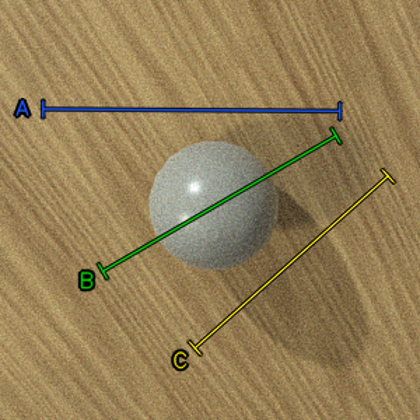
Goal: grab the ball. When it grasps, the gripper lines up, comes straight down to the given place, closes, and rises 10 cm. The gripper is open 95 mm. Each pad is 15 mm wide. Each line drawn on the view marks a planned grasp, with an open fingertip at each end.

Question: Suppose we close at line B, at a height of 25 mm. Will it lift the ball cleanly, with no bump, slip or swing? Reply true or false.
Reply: true
